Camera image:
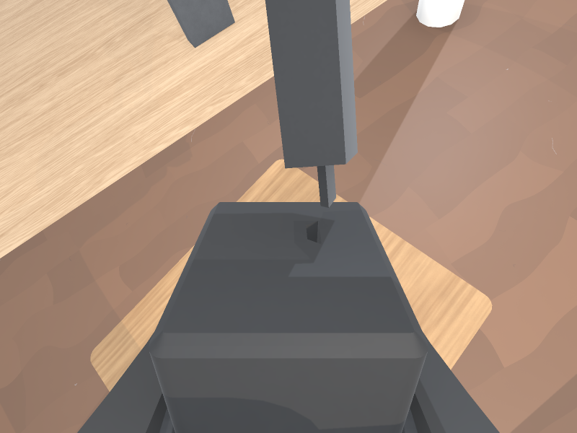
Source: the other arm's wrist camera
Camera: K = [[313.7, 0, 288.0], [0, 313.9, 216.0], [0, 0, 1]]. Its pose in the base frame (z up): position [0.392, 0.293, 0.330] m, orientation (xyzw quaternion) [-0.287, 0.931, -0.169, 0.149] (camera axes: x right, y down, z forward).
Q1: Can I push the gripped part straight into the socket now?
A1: Not yet. Swing the gripped part's rear end 8° to the right and 12° toward the viewer, pivoting on its leading end. Roll it 18° anticlockwise, as seen from its rear end. Move the gripped part 2.2 mm to the left and 0.8 mm toward the viewer. Then guide it straight in.

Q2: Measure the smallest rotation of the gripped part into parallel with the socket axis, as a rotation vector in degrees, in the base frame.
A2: [-6, -11, -6]

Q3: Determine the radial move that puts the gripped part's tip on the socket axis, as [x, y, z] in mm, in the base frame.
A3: [1.5, 1.6, 0.7]

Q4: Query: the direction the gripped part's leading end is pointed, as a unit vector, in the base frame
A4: [-0.45, 0.61, -0.66]

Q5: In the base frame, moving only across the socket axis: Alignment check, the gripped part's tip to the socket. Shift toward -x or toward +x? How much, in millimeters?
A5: 1.5 mm +x
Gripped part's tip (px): (328, 202)
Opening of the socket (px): (313, 231)
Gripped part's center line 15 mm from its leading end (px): (320, 105)
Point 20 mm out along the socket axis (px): (318, 108)
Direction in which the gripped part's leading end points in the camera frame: [0.12, 0.95, 0.28]
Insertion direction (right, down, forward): [0.00, 0.88, 0.48]
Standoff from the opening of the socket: 5.2 mm
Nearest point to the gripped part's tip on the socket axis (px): (314, 204)
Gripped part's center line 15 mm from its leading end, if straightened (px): (334, 106)
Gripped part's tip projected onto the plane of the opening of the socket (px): (326, 230)
